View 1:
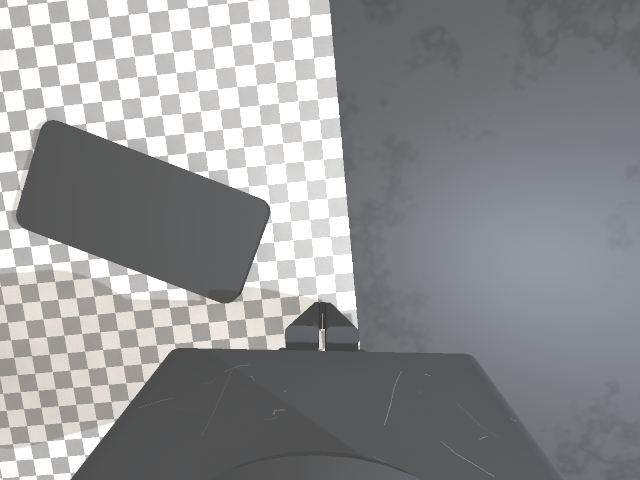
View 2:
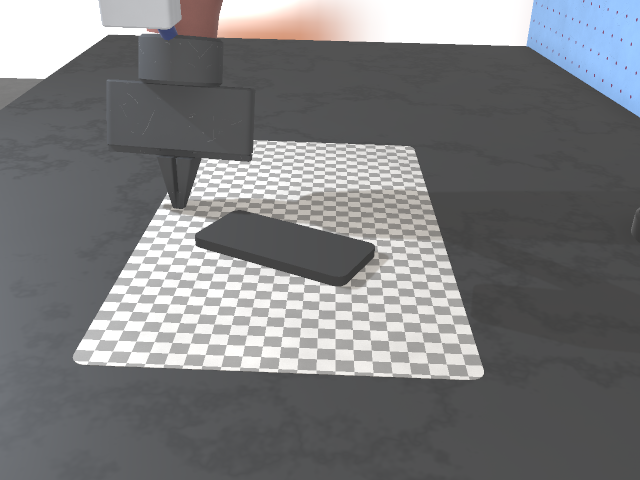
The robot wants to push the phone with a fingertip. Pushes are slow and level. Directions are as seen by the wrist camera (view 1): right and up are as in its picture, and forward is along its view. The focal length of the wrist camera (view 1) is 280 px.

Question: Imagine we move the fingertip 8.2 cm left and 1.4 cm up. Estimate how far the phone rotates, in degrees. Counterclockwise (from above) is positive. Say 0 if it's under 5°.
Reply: -13

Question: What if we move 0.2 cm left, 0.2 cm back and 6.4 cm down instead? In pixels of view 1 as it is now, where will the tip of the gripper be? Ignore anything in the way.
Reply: (318, 411)
